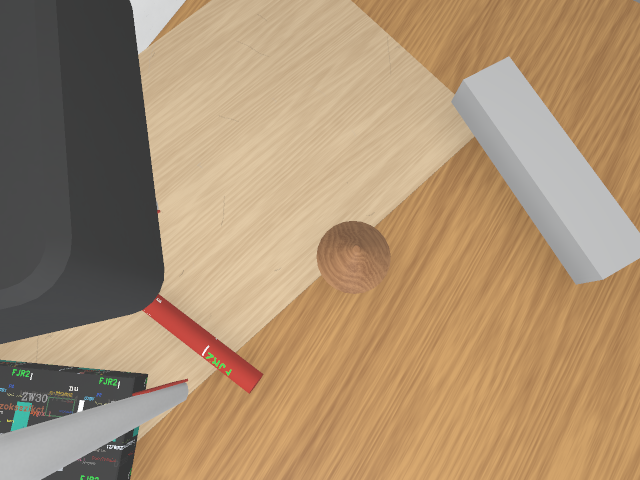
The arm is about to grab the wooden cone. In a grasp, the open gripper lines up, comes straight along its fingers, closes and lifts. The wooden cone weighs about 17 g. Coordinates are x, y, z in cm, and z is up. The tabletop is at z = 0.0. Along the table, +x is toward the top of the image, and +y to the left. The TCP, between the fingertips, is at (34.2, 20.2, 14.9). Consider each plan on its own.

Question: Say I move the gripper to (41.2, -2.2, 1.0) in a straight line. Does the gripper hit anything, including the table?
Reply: Yes.

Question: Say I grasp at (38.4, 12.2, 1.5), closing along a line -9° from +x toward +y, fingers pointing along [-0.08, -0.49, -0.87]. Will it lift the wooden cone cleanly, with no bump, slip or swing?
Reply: No

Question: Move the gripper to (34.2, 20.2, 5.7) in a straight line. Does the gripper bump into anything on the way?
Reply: No
